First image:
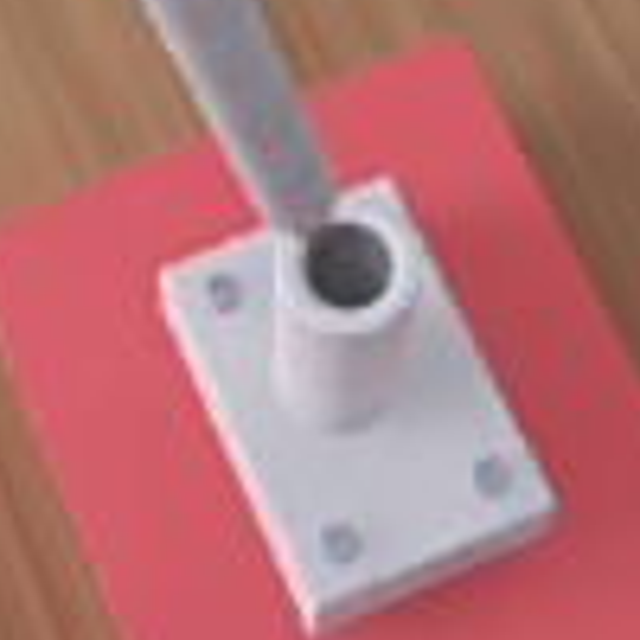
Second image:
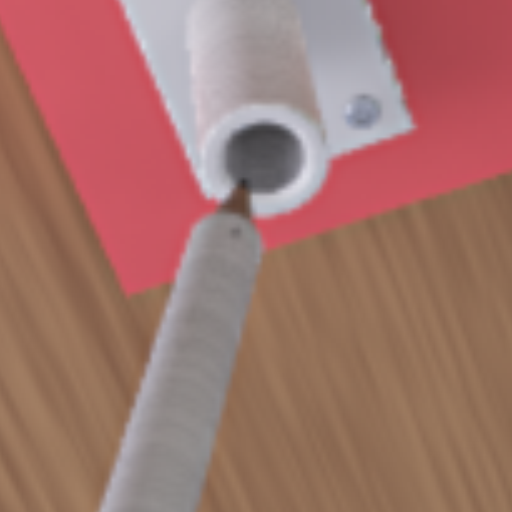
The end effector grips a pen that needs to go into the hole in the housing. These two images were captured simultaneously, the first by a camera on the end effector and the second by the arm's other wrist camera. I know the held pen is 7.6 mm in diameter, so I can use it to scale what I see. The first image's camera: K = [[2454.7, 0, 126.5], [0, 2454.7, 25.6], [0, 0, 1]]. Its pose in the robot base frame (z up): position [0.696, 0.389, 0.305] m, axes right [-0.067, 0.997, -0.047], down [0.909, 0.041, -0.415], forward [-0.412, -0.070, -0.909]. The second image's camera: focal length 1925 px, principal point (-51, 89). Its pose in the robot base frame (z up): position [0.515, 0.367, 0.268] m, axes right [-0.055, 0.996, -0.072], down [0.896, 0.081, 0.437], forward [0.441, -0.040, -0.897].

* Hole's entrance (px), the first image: (349, 262)
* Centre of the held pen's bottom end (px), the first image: (324, 249)
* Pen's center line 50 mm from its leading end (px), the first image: (217, 37)
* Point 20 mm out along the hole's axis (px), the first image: (357, 190)
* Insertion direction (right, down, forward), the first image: [0.05, 0.42, 0.91]
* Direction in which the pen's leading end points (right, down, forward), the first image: [0.24, 0.42, 0.88]
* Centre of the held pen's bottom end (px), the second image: (244, 181)
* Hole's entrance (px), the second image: (265, 162)
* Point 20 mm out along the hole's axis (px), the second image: (279, 252)
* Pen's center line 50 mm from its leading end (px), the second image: (170, 436)
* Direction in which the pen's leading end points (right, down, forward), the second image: [0.26, -0.41, 0.87]
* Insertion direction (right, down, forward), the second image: [0.07, -0.44, 0.90]
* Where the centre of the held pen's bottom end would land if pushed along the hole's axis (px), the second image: (241, 162)
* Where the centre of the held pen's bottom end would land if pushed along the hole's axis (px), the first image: (323, 264)
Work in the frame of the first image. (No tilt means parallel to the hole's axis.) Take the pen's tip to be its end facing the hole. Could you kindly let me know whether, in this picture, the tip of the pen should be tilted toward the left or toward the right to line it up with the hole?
The tip should be tilted toward the left.
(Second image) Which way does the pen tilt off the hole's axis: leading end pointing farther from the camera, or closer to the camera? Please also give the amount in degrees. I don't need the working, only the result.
Farther, 3°
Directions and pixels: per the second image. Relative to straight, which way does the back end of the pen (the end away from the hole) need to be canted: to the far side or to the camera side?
Far side
